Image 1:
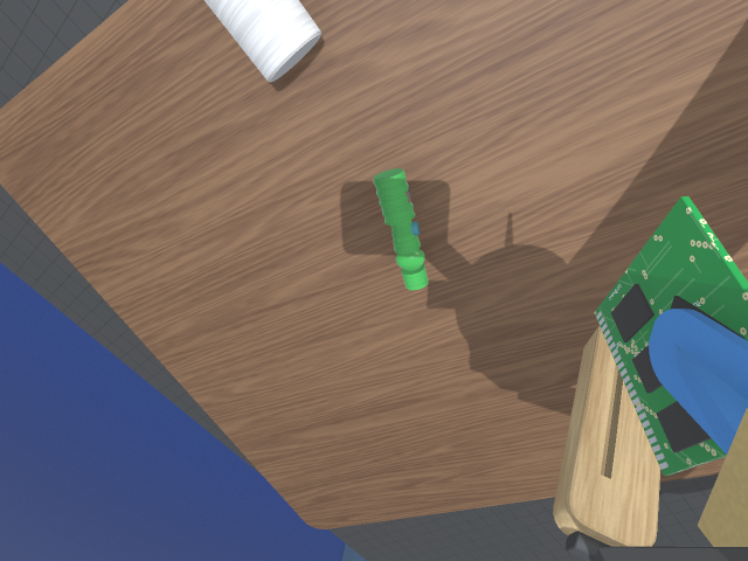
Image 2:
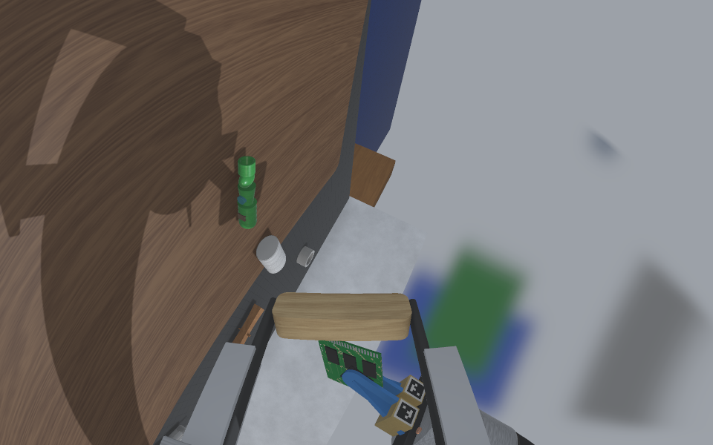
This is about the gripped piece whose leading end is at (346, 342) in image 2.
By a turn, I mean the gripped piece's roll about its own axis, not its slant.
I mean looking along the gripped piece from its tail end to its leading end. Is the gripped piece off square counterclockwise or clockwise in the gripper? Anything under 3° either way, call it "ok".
counterclockwise
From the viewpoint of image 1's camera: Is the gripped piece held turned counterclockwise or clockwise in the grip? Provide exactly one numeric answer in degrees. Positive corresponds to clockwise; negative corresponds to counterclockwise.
-5
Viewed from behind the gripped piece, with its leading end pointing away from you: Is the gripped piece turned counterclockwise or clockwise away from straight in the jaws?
counterclockwise
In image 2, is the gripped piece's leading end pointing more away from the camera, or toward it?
toward
